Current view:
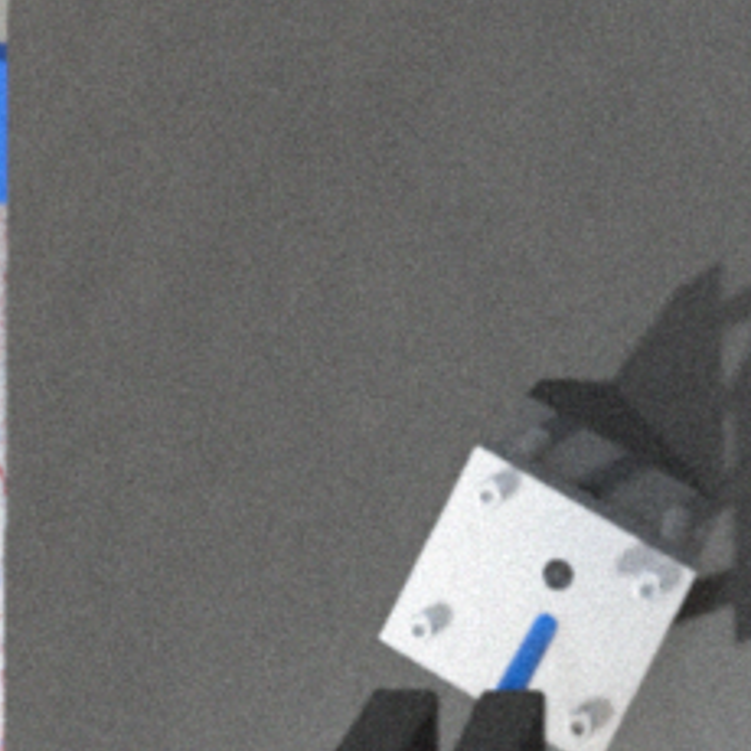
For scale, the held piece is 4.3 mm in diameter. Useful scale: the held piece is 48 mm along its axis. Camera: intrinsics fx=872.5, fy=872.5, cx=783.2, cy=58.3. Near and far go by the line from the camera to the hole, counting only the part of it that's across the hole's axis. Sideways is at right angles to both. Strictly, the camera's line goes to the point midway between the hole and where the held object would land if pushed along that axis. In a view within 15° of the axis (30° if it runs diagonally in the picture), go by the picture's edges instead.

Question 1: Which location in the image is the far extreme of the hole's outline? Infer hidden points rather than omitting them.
(549, 588)
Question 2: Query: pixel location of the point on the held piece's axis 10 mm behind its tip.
(523, 666)
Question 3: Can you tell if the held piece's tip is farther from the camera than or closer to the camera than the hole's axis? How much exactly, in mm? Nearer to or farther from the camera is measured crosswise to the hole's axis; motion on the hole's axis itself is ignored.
farther, 4 mm
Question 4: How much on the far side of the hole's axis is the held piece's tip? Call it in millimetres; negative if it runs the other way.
4
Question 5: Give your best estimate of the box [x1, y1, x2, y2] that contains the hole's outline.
[542, 557, 574, 591]
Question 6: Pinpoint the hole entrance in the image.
(558, 574)
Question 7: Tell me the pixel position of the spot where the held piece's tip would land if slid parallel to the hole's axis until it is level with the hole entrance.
(557, 606)
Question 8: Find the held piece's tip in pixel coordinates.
(546, 624)
